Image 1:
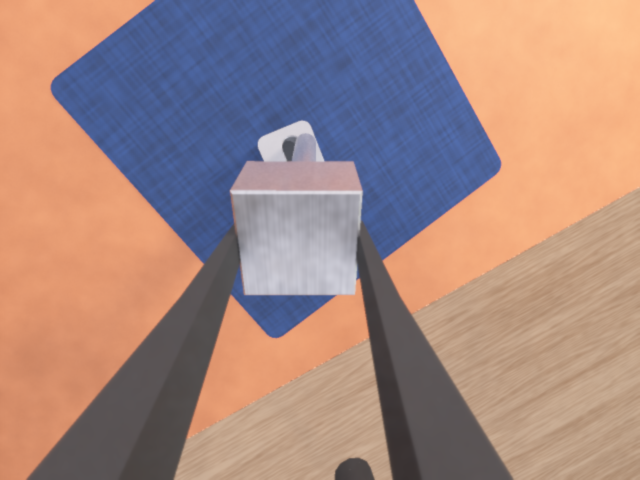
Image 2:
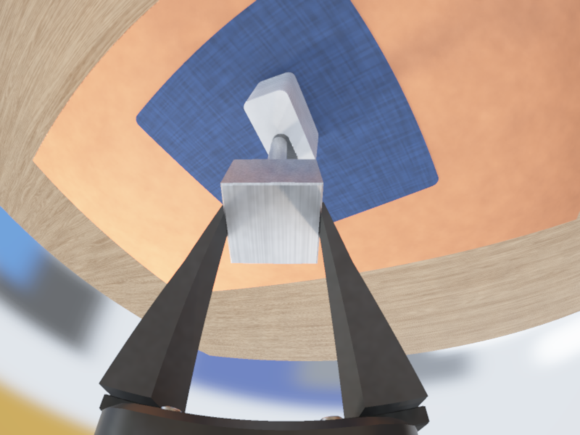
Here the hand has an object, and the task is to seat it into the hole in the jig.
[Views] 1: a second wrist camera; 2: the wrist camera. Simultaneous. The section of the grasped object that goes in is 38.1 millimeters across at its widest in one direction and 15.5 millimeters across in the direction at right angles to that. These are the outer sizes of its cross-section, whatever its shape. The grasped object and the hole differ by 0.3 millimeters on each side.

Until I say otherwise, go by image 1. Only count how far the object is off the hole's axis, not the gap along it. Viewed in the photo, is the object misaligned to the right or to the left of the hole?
Right
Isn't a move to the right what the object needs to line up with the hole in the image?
No
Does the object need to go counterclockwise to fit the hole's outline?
Yes
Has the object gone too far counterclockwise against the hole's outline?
No
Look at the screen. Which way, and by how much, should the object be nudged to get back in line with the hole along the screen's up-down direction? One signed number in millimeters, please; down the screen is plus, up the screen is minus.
+1.8 mm
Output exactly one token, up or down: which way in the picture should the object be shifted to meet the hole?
down
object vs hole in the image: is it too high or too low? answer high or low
high
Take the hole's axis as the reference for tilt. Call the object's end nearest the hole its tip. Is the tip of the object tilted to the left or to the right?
The tip is tilted to the right.
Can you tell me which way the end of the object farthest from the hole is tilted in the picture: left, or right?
Left
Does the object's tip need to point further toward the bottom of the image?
Yes
